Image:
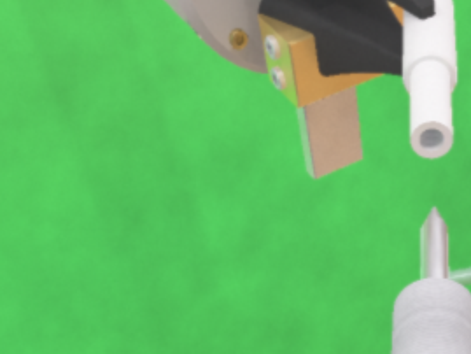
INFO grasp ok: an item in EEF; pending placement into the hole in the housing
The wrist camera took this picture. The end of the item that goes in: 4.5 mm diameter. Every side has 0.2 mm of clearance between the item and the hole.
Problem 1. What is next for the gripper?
Swing the item's rear end 8.5° to the far side, pivoting on its tip. Shift the item 2 mm to the far side. Then push it straight in.
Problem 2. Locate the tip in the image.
(434, 208)
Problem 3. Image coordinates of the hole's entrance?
(431, 140)
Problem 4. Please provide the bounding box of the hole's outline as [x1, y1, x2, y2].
[419, 128, 444, 151]
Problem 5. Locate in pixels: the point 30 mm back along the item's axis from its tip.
(435, 316)
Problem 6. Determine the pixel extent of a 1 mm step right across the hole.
5.2
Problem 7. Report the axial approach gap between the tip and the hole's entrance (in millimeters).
23 mm
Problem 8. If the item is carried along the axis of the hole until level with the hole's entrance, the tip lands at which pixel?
(432, 128)
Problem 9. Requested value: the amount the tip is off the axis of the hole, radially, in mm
2 mm
